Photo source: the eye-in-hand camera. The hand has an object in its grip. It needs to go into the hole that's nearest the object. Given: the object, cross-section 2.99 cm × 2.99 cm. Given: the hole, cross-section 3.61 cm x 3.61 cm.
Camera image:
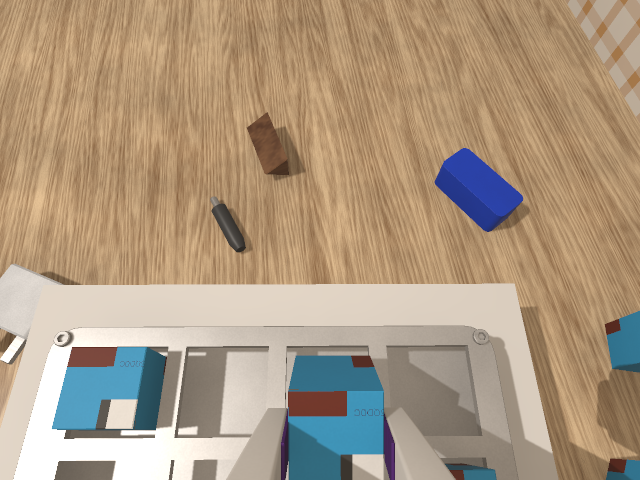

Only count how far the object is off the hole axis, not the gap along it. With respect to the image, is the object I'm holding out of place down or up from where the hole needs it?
down

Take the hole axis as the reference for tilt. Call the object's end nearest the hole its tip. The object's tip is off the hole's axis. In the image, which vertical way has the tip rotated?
Up

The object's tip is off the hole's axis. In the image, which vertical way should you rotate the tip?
Down

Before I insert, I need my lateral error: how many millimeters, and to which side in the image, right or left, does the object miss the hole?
1.7 mm, right
